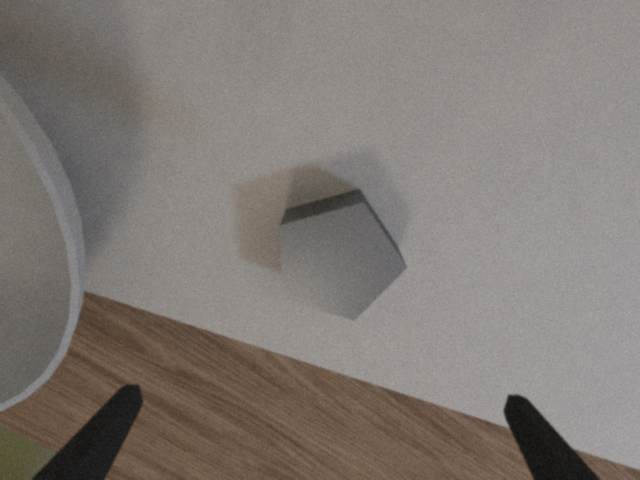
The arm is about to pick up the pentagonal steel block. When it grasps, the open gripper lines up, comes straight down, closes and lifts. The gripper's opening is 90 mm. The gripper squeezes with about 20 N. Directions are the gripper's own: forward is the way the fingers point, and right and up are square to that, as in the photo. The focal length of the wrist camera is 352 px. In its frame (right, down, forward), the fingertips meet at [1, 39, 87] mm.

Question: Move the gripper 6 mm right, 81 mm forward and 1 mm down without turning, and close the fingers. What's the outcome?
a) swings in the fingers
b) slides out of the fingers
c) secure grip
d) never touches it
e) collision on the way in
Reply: c

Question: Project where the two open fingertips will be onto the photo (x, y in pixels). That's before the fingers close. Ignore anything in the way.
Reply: [239, 254] and [436, 258]

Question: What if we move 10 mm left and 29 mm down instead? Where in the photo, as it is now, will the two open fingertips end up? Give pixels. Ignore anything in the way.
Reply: [125, 468] and [444, 478]

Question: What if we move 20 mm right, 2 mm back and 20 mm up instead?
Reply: [211, 333] and [624, 343]
